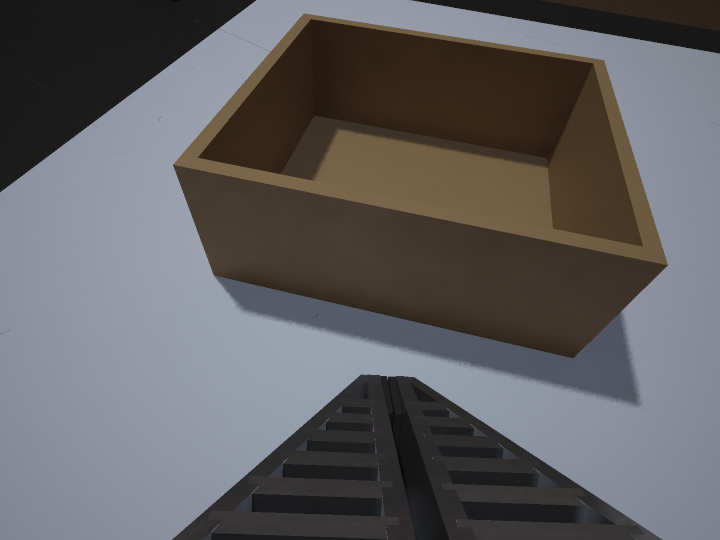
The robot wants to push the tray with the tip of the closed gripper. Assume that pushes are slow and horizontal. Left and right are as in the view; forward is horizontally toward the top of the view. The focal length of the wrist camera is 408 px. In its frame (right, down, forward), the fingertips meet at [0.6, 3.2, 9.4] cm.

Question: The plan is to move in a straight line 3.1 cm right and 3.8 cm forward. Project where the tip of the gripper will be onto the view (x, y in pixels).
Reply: [487, 281]

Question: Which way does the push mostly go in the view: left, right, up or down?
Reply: up

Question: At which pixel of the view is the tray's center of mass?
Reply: [417, 175]

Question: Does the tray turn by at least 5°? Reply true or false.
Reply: true
